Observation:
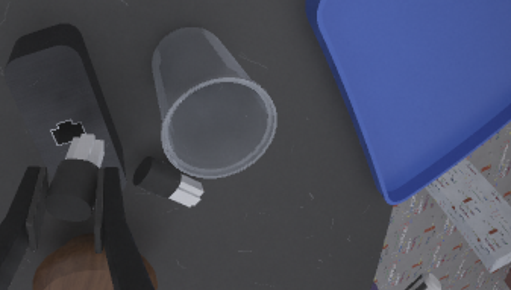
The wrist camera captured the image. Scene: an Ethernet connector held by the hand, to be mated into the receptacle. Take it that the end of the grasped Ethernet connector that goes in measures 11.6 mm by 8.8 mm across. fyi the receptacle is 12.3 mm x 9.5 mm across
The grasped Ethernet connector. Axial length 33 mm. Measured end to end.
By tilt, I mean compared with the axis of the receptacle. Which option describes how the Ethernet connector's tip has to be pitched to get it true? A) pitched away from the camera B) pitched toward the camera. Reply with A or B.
A
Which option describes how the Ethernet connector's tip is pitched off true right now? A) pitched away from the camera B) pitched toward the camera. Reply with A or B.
B
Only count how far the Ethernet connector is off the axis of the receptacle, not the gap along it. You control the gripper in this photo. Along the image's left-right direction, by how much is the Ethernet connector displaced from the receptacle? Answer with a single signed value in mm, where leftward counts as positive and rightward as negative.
-8 mm
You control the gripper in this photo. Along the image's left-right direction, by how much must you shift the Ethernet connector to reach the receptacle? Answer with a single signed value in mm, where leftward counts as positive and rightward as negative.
+8 mm
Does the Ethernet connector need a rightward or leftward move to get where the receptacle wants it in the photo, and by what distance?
Leftward, 8 mm
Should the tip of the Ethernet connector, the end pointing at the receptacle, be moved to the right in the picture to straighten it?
No
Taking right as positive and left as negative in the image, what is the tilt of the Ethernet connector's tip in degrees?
13°
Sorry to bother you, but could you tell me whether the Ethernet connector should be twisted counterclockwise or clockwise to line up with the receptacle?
Counterclockwise
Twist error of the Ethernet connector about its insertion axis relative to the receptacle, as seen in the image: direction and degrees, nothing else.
clockwise 17°
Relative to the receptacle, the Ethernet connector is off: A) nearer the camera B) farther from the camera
A
